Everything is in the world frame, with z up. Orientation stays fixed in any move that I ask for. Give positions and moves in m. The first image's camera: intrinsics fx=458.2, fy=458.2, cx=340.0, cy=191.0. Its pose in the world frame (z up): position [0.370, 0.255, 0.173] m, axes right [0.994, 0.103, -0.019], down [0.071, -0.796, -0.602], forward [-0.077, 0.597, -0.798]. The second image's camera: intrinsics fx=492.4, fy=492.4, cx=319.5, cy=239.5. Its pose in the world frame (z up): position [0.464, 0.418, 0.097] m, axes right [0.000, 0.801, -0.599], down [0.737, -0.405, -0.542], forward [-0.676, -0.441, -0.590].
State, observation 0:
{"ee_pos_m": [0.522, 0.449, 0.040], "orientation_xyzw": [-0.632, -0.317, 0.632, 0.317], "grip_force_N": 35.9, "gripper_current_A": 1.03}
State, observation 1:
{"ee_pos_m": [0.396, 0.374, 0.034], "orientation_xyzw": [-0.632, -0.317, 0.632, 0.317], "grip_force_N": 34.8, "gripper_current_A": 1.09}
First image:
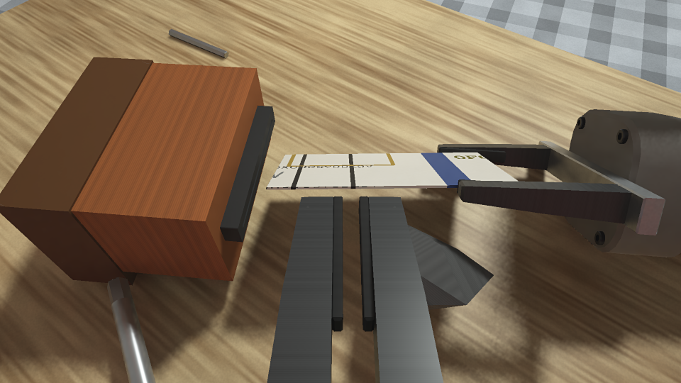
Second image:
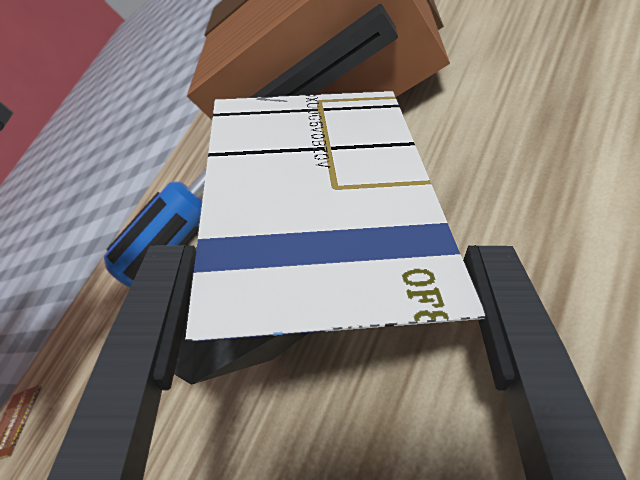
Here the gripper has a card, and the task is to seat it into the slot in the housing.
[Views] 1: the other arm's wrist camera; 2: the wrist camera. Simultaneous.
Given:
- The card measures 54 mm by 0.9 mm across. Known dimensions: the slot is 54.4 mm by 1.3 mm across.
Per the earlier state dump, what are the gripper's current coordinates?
[0.396, 0.374, 0.034]
